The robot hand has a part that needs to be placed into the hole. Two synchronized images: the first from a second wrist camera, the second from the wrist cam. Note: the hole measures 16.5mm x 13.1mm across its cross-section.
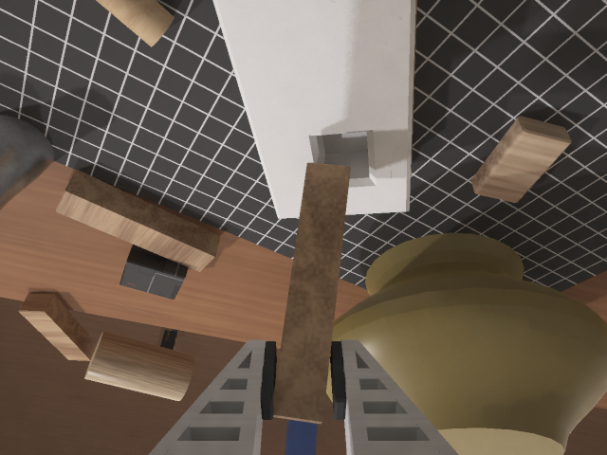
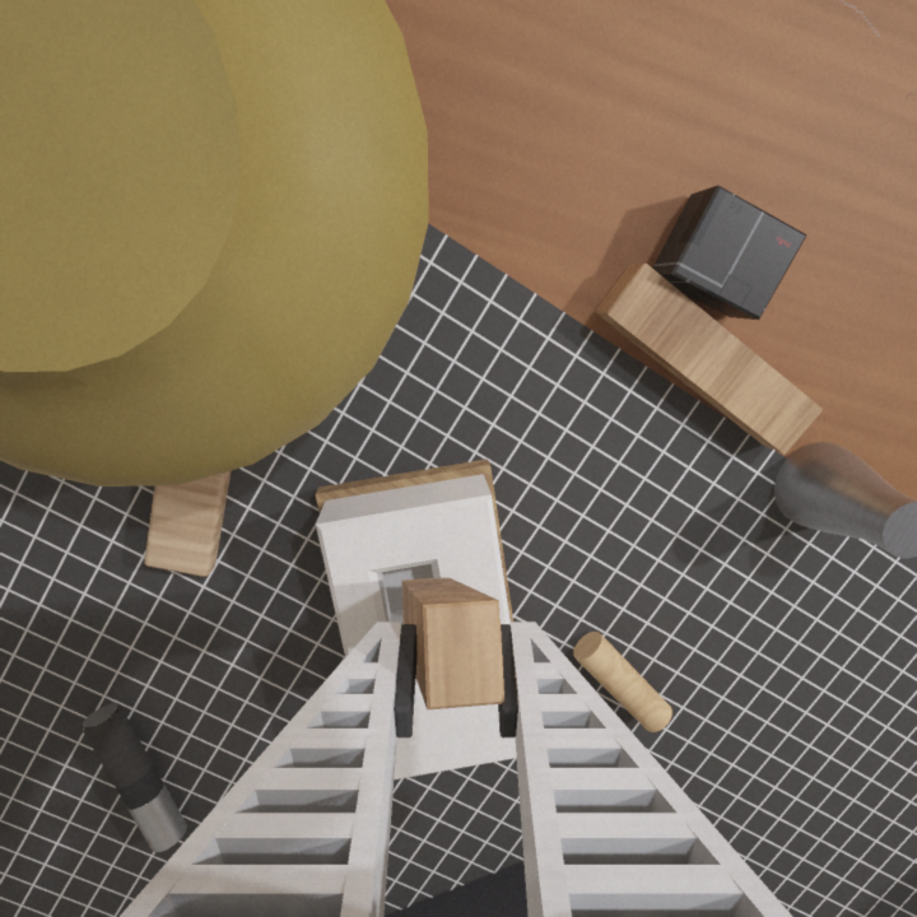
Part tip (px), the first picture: (328, 175)
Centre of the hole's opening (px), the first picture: (343, 161)
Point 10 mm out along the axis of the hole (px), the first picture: (343, 187)
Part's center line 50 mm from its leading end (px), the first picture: (304, 370)
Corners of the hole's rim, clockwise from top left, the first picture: (316, 139), (366, 135), (369, 181), (323, 184)
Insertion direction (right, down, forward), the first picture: [0.06, -0.77, 0.64]
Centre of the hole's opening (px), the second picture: (409, 602)
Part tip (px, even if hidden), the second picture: (426, 610)
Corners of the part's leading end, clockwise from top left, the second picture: (403, 581), (447, 579), (449, 638), (406, 641)
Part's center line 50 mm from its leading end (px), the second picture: (454, 643)
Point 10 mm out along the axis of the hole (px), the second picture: (409, 623)
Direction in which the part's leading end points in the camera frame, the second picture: [-0.13, 0.12, 0.98]
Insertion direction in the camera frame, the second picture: [-0.06, -0.25, 0.97]
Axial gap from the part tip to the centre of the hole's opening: 5.1 mm
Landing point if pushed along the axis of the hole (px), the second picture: (426, 600)
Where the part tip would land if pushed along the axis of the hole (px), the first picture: (329, 162)
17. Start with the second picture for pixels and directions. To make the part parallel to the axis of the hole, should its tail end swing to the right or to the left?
Left
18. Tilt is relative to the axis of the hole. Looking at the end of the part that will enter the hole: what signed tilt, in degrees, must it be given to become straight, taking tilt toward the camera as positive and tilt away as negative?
21°
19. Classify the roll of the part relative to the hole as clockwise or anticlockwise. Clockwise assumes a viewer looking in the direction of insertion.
Clockwise
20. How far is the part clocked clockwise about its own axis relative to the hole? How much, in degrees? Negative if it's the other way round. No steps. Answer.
8
